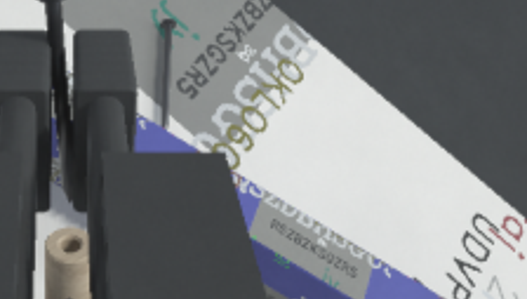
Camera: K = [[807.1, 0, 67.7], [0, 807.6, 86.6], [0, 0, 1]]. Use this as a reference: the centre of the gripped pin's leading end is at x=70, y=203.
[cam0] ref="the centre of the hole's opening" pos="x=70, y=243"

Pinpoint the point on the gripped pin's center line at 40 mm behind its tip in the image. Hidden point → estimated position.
x=54, y=22
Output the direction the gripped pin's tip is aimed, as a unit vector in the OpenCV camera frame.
[0.07, 0.81, 0.59]
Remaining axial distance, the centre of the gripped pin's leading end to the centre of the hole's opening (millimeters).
9.1 mm
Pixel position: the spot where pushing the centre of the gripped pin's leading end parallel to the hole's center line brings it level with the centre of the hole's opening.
x=70, y=239
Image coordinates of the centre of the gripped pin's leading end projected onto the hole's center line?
x=70, y=207
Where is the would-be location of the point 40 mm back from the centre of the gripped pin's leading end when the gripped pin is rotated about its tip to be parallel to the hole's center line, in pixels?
x=71, y=13
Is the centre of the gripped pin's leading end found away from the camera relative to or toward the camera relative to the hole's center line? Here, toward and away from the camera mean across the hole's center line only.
Away
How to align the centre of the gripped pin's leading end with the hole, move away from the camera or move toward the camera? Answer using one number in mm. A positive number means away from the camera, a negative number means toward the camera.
-1.1
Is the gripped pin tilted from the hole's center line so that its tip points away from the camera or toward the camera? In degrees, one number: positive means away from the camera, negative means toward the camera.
4
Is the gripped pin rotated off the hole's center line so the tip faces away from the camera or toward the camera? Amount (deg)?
Away, 4 degrees
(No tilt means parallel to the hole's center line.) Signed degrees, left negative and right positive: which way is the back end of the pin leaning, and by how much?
-4°
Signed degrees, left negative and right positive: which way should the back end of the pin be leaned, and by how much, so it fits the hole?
+4°
